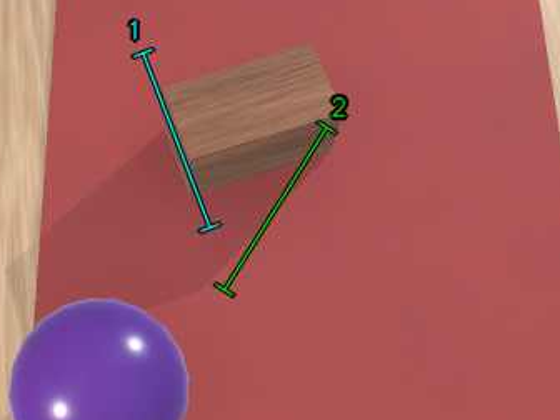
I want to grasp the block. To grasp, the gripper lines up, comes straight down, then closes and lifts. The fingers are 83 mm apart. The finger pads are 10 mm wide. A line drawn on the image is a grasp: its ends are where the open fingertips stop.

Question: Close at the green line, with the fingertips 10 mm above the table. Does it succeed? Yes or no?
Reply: No
